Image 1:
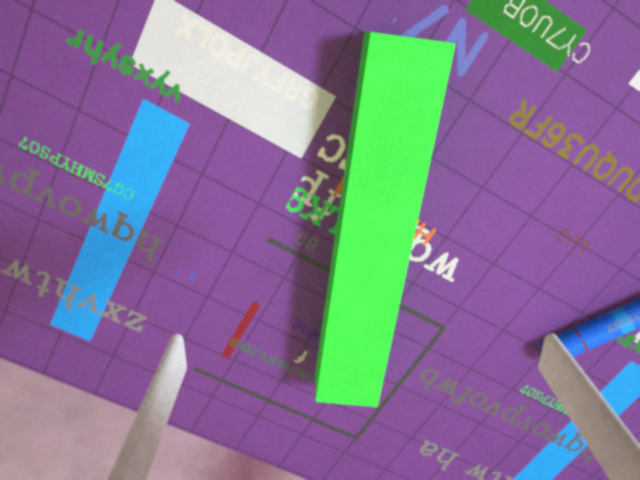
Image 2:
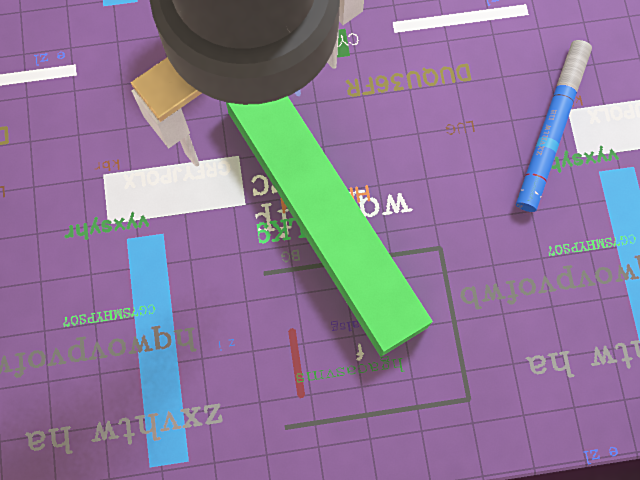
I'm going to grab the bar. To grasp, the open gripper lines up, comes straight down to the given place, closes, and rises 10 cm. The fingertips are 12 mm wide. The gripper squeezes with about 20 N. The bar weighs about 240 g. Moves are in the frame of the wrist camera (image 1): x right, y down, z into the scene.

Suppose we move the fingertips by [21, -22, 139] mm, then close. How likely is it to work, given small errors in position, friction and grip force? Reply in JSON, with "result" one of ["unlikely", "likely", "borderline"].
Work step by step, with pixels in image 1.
Open fingertips: [292, 253] and [464, 253]
Their height above the table: 33 mm
Way in: clear.
Between the pads: nothing. They close 4 mm short of it.
Answer: {"result": "unlikely"}

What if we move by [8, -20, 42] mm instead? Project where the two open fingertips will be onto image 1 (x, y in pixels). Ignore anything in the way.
[240, 267] and [509, 267]

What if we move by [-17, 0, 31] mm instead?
[159, 330] and [447, 330]
